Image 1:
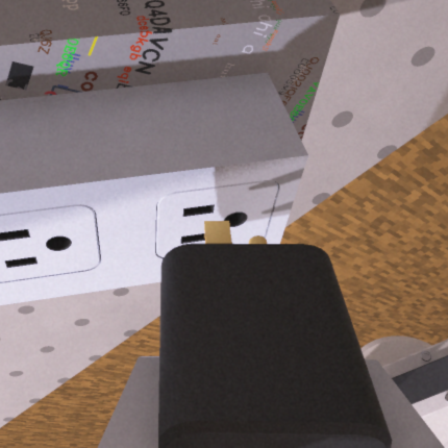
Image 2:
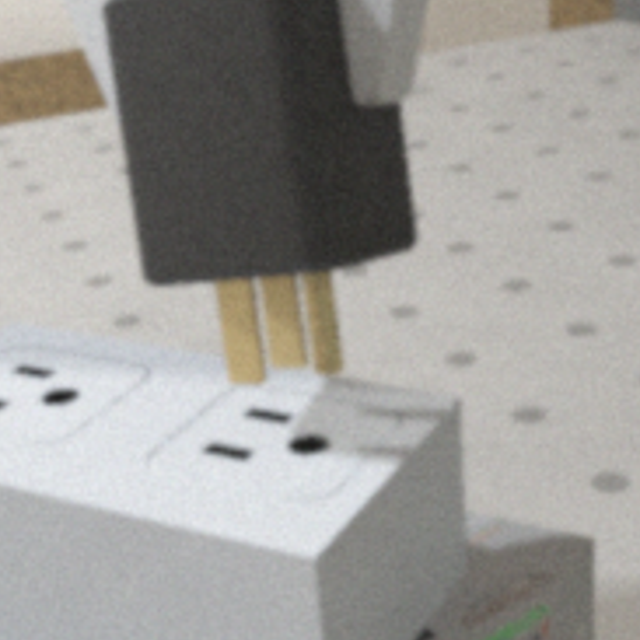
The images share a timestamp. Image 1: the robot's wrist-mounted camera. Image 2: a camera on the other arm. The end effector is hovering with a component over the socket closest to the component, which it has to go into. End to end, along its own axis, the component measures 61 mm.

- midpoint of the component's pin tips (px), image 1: (234, 241)
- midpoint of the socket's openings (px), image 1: (215, 222)
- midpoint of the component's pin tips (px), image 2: (297, 374)
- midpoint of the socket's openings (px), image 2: (276, 438)
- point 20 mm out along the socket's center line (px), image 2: (264, 323)
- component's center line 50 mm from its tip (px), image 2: (253, 54)
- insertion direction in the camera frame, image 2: [0.08, 0.91, 0.41]
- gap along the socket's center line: 10 mm
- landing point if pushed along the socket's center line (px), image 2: (302, 429)
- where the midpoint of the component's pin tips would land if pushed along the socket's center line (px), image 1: (225, 212)
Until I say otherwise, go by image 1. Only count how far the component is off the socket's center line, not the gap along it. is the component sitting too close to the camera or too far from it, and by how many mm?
too close to the camera, 3 mm
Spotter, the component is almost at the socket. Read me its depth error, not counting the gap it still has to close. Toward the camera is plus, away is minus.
+3 mm
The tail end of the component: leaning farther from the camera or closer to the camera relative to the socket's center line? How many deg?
closer, 16°
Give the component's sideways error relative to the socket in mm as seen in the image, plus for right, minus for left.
+4 mm
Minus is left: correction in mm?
-4 mm
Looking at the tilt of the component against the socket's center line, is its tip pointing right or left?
right
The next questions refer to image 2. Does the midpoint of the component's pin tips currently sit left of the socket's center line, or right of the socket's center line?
right
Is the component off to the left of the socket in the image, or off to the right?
It's off to the right.
